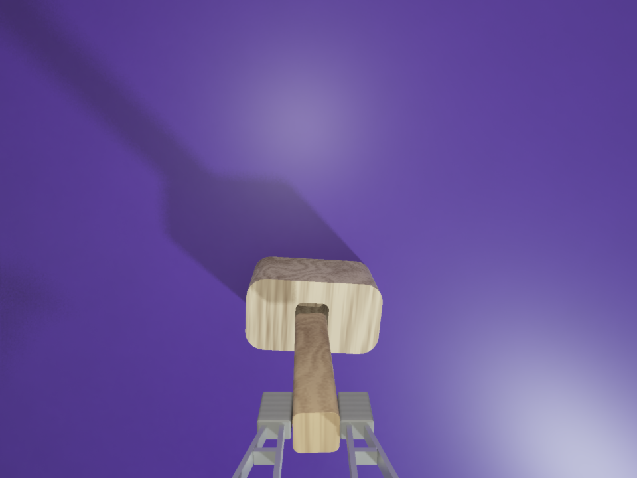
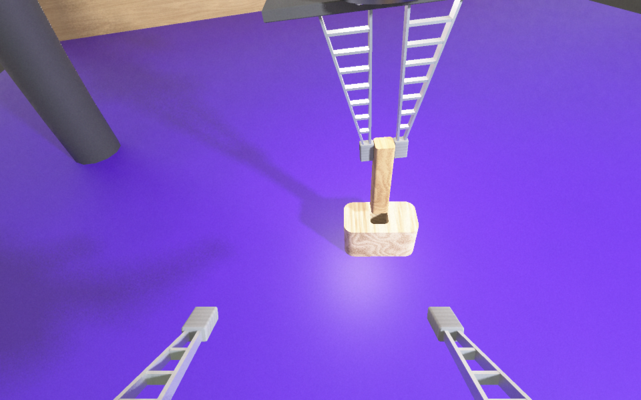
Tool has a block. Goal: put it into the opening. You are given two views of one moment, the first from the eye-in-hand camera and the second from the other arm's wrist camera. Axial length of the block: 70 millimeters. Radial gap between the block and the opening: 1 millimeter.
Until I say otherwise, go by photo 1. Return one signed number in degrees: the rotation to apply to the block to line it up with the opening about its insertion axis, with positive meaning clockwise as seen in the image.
4.0
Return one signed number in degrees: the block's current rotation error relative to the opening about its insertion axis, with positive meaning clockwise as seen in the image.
-4.0
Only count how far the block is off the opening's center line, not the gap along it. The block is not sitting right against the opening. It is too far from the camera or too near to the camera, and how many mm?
Too near to the camera, by 1.1 mm.
